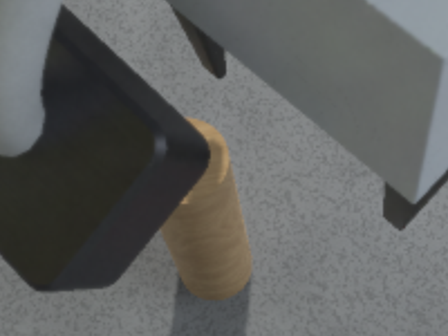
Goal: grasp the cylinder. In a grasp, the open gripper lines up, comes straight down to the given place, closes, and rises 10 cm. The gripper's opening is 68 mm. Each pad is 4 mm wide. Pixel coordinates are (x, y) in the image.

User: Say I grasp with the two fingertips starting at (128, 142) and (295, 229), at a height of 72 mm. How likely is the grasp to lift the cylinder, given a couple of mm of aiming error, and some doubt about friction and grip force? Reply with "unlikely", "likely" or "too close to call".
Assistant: too close to call
